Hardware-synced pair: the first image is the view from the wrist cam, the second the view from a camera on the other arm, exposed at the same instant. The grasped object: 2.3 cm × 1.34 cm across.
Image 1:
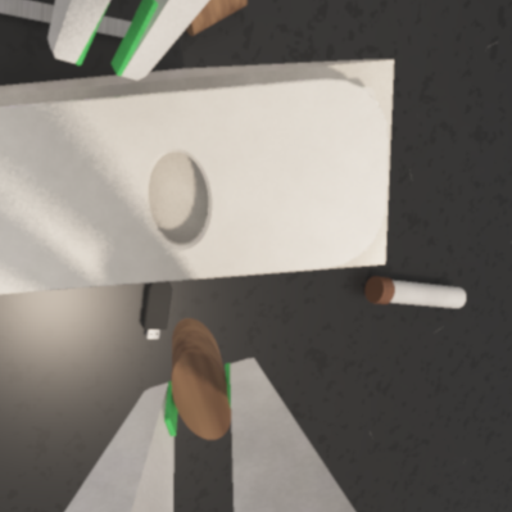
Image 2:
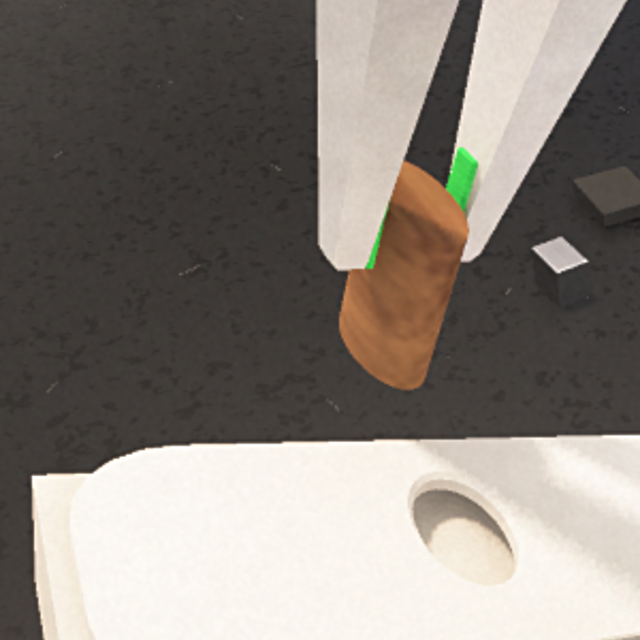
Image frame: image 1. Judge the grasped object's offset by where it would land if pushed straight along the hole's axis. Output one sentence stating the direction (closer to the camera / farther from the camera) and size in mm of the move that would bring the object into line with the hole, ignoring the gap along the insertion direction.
Move it 44 mm closer to the camera.
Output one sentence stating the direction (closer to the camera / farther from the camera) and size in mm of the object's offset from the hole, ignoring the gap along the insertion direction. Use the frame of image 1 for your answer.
The object is 44 mm farther from the camera.
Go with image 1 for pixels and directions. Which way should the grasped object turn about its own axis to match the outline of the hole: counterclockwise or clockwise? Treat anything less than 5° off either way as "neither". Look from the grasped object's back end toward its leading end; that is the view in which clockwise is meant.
Clockwise
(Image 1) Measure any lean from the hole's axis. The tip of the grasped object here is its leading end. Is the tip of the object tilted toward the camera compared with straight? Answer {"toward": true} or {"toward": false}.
{"toward": false}
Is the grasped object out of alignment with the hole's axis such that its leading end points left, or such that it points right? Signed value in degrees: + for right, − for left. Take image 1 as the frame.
-2
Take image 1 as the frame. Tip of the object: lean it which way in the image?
Right
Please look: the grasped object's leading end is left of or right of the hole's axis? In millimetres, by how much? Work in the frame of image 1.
Right, 7 mm
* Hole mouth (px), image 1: (178, 201)
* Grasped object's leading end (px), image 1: (196, 354)
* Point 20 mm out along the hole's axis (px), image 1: (175, 219)
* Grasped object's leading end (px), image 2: (382, 346)
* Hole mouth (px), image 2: (467, 525)
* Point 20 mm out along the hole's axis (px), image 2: (497, 432)
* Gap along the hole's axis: 5 mm
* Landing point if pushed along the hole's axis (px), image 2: (377, 367)
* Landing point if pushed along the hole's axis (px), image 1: (196, 346)
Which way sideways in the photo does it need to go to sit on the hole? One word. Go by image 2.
right
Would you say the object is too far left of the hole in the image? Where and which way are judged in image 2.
Yes
